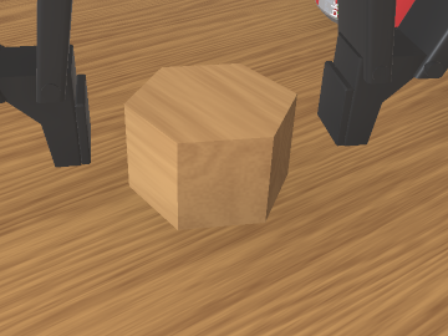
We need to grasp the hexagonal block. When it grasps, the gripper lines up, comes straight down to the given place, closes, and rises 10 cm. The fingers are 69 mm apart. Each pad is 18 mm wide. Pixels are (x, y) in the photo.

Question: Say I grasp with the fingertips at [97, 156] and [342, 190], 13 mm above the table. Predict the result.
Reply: It's held firmly, and lifts cleanly.
